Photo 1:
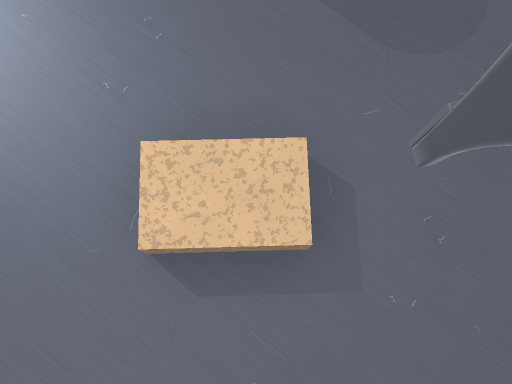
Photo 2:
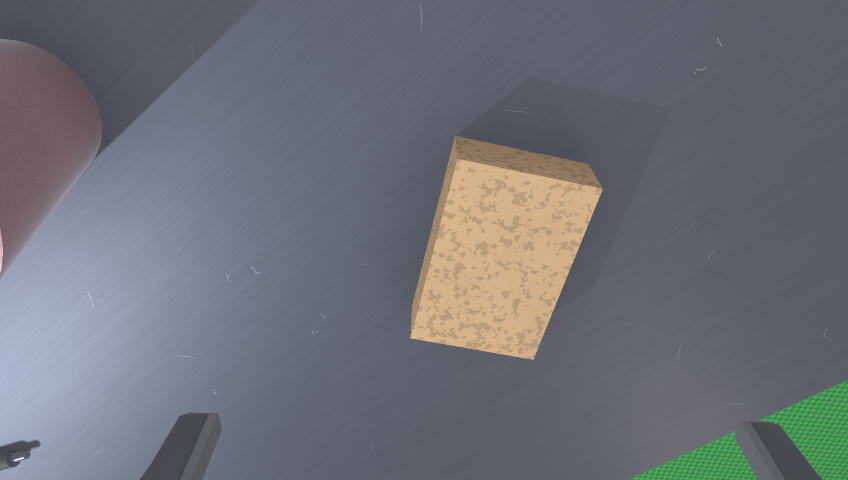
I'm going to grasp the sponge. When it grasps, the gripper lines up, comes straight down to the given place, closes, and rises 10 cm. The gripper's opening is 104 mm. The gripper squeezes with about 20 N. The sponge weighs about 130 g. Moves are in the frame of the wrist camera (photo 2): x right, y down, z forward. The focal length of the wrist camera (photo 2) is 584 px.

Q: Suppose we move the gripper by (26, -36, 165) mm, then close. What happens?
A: It's held firmly, and lifts cleanly.

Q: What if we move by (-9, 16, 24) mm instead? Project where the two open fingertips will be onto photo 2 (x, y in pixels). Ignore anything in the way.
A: (215, 454) and (644, 461)
